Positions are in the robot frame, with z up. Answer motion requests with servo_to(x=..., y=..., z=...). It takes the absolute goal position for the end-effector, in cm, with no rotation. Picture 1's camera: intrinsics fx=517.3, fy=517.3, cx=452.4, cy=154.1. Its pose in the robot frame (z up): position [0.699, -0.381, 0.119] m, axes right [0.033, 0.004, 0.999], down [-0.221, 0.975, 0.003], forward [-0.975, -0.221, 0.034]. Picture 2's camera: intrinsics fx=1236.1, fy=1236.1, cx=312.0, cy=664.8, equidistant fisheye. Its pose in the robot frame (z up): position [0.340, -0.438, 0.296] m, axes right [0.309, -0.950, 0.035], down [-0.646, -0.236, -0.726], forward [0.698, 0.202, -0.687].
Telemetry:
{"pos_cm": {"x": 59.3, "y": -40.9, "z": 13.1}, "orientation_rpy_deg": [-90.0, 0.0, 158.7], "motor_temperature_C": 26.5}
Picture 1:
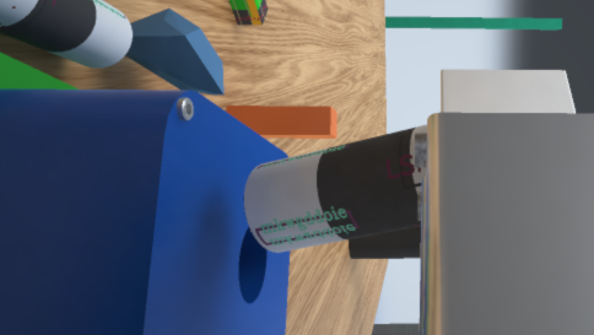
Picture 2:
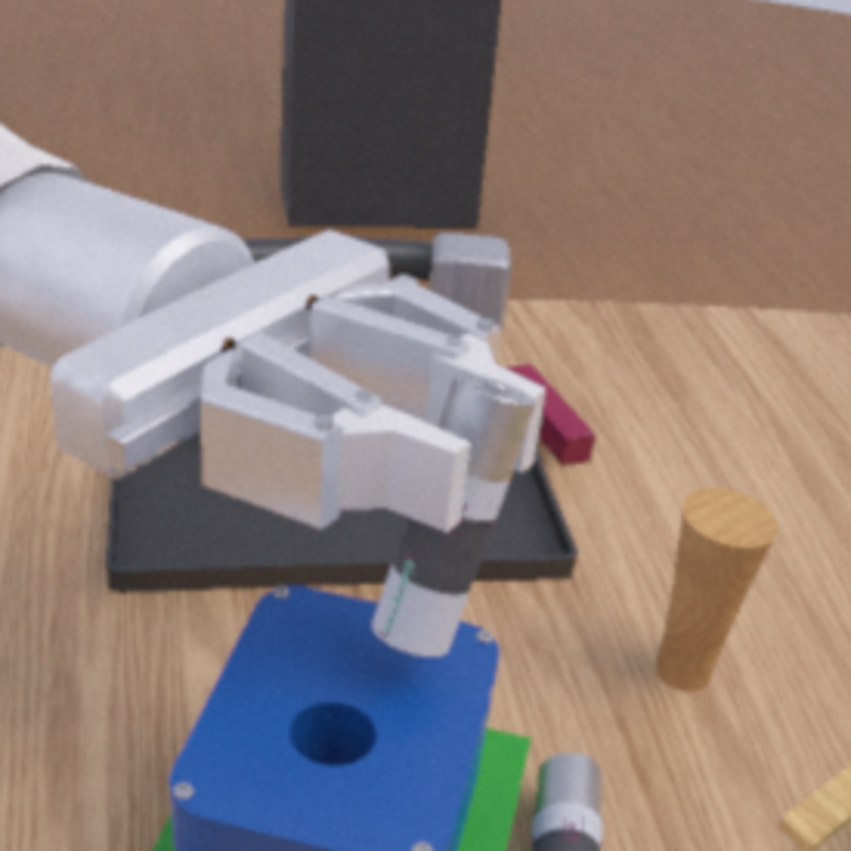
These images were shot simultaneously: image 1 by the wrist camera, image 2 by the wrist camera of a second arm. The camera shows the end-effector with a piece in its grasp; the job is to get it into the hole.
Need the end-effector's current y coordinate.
-40.9
